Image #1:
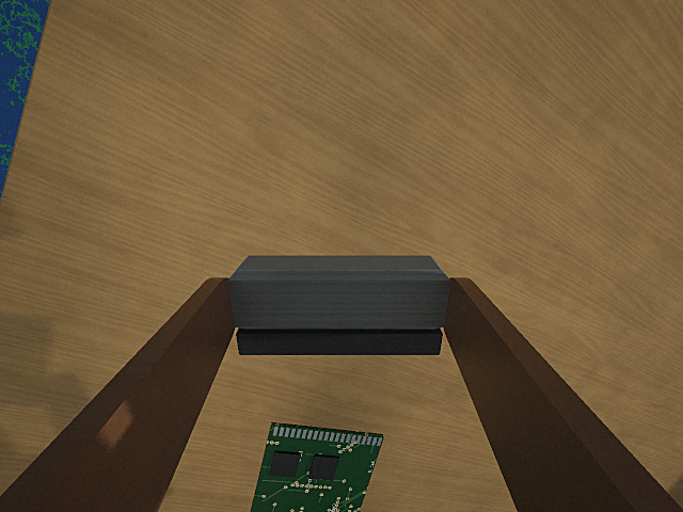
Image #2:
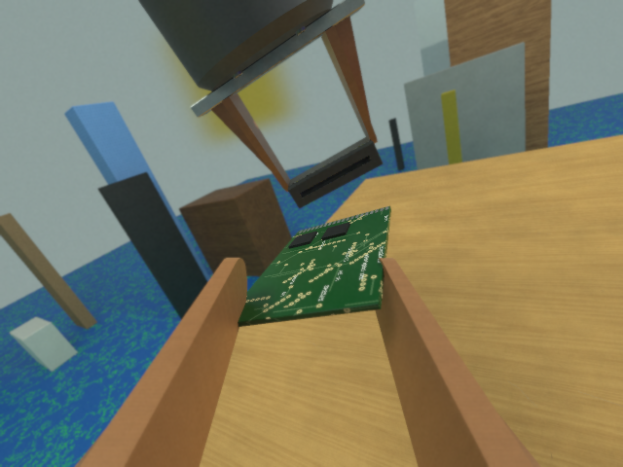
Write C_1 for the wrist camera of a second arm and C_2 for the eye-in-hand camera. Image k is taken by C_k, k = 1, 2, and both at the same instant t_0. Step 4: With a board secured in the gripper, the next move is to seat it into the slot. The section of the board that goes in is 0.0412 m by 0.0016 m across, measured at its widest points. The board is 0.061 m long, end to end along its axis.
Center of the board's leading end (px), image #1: (329, 429)
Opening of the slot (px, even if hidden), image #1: (339, 340)
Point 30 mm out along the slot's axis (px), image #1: (339, 418)
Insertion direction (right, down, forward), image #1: [0.00, -0.93, -0.36]
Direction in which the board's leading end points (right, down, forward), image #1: [0.25, -0.95, -0.19]
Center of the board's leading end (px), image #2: (341, 220)
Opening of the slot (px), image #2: (334, 177)
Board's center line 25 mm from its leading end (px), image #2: (327, 247)
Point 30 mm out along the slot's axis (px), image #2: (339, 194)
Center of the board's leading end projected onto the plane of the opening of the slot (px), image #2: (333, 190)
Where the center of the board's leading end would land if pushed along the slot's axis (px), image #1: (327, 327)
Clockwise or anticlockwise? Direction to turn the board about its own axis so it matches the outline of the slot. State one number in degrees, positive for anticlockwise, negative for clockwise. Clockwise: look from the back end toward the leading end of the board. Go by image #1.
7
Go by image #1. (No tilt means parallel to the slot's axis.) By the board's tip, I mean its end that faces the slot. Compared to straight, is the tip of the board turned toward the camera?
No
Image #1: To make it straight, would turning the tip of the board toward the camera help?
Yes
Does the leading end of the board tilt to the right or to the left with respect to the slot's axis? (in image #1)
Right
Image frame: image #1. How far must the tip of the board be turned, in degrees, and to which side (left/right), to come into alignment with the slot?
14 degrees, left
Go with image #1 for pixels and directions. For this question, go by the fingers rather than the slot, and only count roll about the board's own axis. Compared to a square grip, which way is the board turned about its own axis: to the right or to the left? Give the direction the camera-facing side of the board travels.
Left
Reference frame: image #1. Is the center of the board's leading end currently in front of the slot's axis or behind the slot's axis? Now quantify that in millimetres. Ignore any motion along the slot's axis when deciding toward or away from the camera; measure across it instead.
6.5 mm behind
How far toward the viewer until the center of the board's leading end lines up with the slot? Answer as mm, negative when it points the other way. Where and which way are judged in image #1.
6.5
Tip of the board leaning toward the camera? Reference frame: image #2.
No
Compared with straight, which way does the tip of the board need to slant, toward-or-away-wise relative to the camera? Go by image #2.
Toward the camera
